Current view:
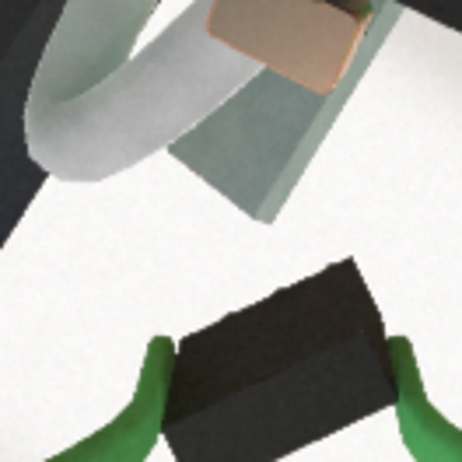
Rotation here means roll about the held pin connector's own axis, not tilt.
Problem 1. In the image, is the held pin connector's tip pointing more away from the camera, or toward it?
Away
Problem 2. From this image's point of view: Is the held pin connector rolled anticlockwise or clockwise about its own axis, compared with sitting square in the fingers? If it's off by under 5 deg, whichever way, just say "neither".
Anticlockwise
